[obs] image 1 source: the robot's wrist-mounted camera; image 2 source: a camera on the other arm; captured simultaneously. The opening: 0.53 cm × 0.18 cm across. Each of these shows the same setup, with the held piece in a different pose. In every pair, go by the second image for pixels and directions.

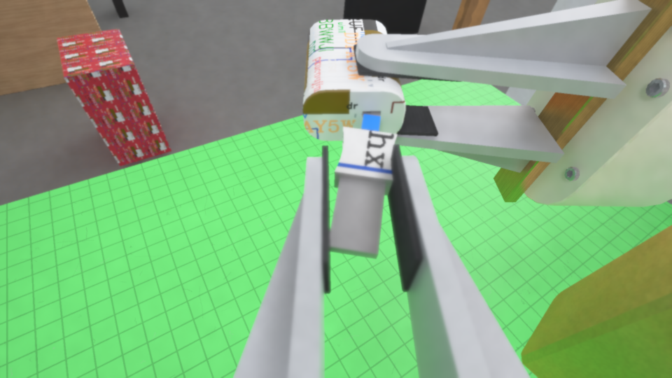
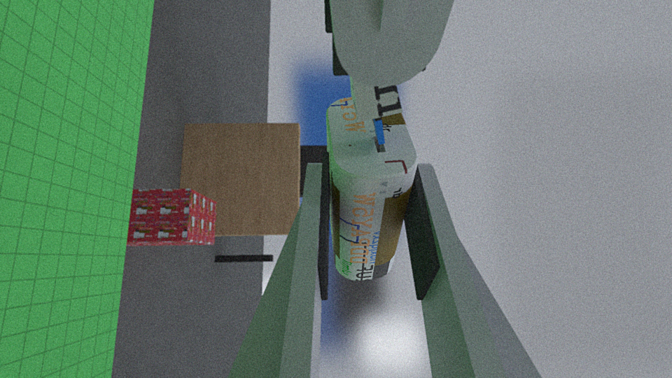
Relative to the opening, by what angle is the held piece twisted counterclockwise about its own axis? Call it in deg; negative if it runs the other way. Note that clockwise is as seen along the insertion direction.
-1
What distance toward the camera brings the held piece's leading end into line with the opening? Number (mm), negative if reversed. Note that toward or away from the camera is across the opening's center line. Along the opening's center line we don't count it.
0.0
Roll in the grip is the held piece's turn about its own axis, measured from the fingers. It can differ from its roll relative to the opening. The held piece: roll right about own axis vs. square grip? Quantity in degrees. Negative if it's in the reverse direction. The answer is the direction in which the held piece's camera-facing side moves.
0
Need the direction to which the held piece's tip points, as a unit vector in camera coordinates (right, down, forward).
[0.21, 0.76, 0.61]
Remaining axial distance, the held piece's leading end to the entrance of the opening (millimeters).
1.4 mm

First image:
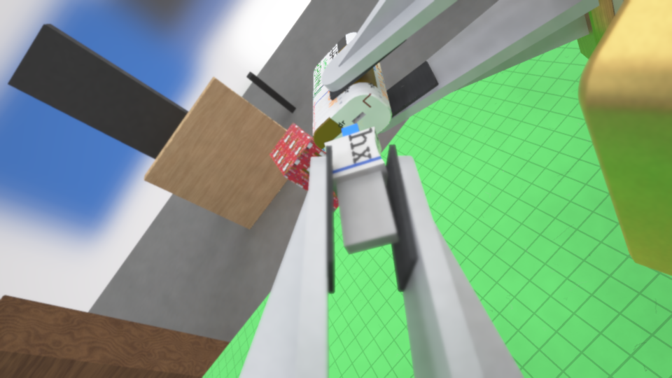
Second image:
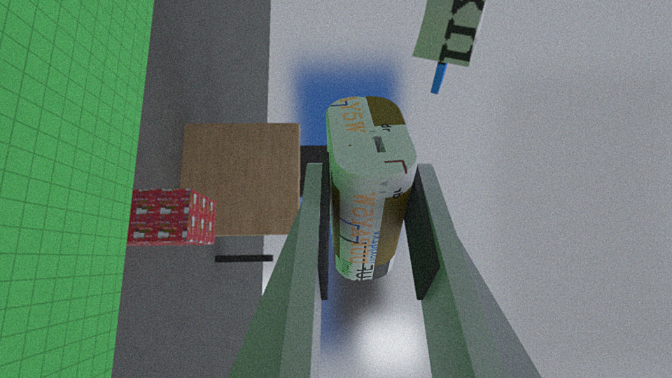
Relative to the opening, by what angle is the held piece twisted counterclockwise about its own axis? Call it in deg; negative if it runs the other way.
-28
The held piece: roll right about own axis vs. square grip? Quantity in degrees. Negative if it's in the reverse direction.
19
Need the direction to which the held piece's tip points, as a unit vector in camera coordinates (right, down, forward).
[0.01, 0.62, 0.78]
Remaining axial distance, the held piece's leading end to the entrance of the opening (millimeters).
14.4 mm

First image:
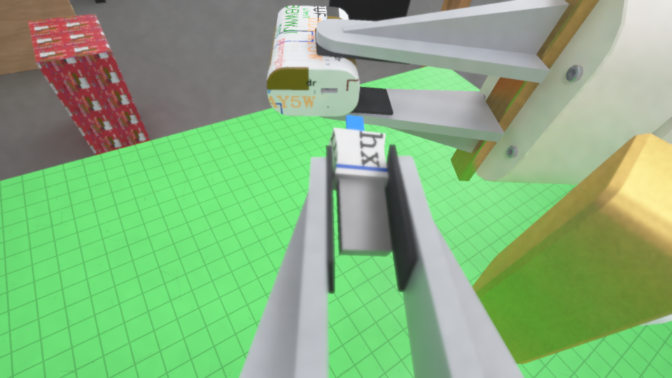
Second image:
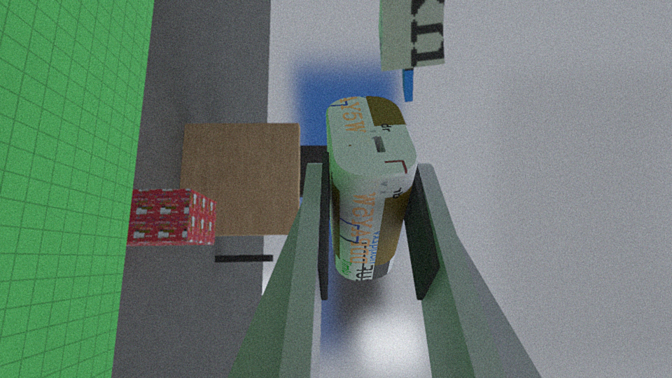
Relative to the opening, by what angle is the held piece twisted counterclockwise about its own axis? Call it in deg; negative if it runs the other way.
-9
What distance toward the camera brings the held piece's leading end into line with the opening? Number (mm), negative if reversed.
-5.6
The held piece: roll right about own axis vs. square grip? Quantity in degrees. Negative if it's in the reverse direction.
-11
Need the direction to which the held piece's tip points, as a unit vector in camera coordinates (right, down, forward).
[0.15, 0.65, 0.75]
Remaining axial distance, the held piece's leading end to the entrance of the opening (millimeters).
15.5 mm

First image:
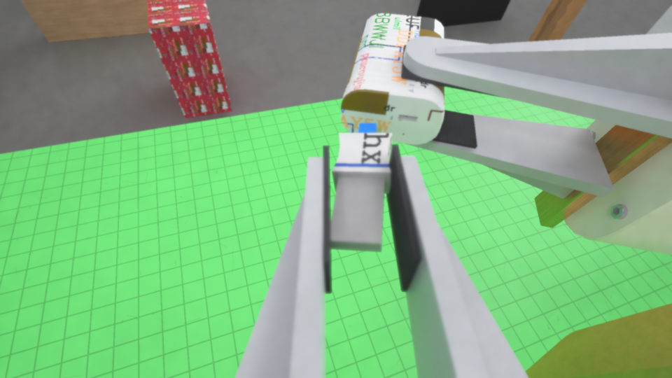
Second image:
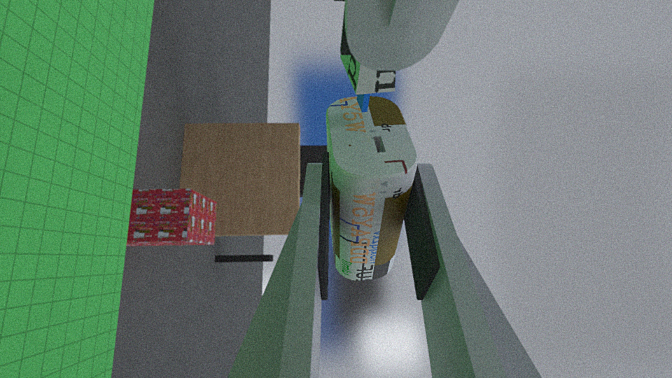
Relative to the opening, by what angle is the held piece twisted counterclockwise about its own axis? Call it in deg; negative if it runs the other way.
7
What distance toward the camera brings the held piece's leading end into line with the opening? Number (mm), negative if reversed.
10.2
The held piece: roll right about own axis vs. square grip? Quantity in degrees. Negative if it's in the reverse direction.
7
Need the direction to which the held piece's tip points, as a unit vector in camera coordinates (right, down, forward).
[-0.05, 0.62, 0.79]
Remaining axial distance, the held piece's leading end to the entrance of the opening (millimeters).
2.4 mm

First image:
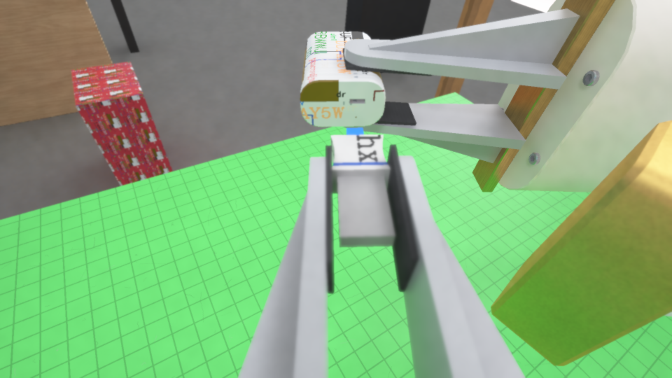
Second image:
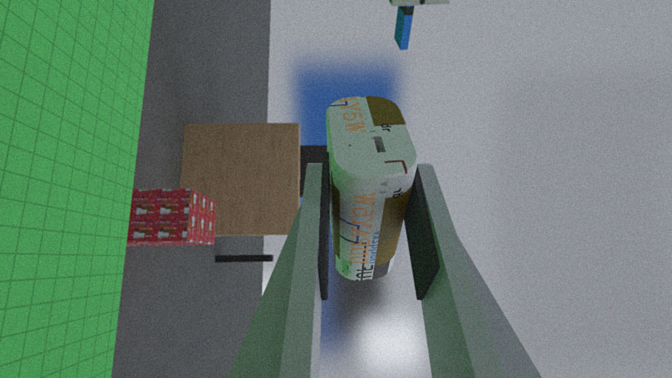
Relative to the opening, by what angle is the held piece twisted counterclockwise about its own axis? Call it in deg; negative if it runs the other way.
0
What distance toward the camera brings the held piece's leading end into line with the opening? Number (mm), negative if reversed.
2.8
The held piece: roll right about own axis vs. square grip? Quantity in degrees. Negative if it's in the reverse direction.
0
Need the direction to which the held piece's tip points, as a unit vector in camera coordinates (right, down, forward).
[0.00, 0.66, 0.75]
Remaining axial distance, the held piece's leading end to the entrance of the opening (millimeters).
19.8 mm

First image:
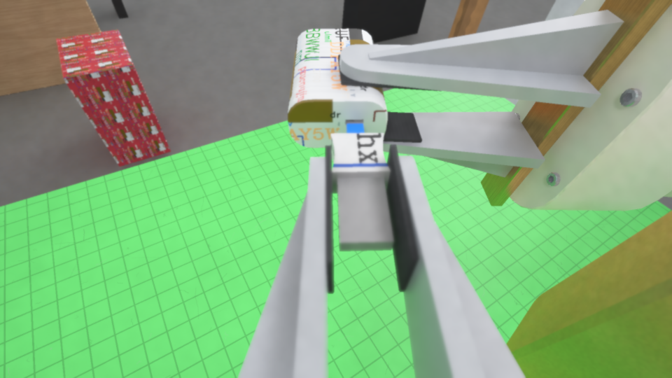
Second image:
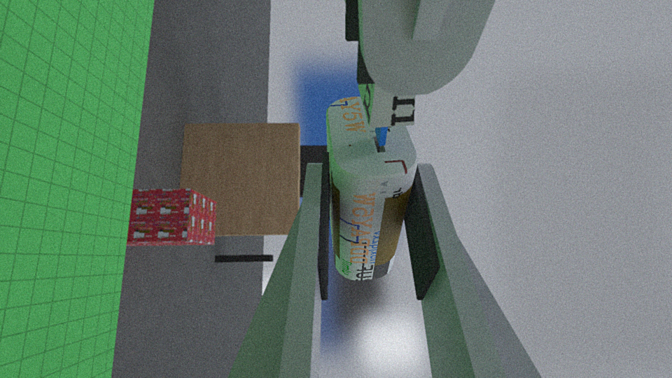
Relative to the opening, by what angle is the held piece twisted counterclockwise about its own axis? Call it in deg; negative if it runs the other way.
0
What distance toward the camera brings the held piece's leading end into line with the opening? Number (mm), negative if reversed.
0.0
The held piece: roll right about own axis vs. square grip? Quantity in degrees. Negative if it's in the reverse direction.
0
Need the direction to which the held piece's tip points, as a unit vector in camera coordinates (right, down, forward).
[0.00, 0.66, 0.75]
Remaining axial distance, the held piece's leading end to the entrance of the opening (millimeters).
1.4 mm
